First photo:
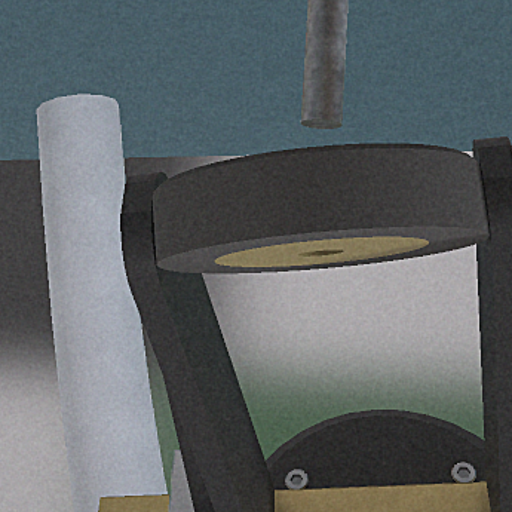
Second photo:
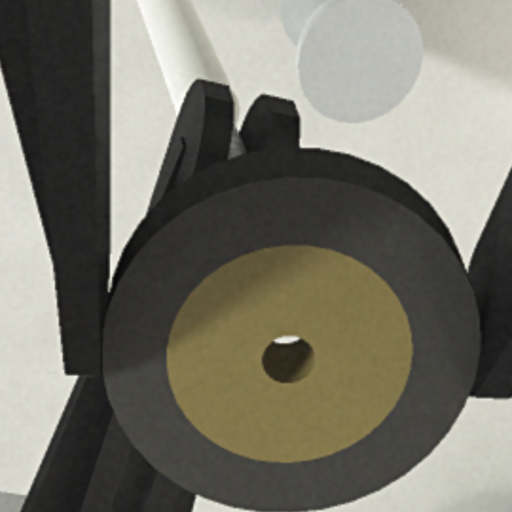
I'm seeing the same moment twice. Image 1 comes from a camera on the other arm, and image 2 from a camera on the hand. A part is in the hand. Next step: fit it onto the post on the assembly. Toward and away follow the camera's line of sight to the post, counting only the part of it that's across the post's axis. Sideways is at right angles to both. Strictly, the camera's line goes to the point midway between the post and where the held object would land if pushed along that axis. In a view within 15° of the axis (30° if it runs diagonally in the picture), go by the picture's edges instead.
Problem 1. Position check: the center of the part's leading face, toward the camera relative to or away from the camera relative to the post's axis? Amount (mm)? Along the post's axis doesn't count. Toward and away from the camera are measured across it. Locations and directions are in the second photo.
away, 2.8 mm
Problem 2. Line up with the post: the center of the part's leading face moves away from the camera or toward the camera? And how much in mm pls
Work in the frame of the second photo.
toward, 2.8 mm
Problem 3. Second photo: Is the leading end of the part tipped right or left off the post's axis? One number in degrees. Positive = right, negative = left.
+7
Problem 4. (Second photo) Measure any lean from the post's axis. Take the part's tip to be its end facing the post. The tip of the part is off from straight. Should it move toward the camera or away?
toward
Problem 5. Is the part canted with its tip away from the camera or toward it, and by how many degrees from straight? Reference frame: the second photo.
Tip away from the camera, 5°
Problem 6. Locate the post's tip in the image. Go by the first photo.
[321, 124]
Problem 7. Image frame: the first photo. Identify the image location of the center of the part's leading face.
[312, 179]
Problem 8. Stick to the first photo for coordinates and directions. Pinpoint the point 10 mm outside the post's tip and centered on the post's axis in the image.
[317, 197]
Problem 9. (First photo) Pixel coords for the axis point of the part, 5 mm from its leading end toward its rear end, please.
[316, 217]
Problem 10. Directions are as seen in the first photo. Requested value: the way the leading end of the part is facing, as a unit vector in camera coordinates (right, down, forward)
[-0.07, -0.96, 0.26]
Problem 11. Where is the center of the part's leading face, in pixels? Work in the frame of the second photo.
[285, 320]
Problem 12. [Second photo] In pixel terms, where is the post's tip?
[271, 266]
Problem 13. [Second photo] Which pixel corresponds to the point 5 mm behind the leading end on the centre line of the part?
[286, 340]
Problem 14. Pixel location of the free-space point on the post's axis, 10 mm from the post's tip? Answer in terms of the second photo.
[287, 306]
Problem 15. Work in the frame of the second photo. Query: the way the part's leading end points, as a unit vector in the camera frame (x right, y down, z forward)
[0.06, -0.61, 0.79]
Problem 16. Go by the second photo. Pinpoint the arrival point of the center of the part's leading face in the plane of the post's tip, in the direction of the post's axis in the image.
[272, 288]
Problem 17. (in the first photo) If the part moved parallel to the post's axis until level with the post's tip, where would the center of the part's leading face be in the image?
[316, 118]
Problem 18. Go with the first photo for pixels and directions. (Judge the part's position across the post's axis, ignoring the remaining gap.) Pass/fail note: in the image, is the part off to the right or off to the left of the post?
Off to the left
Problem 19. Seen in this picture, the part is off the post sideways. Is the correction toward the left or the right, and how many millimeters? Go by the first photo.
Toward the right, 0.7 mm
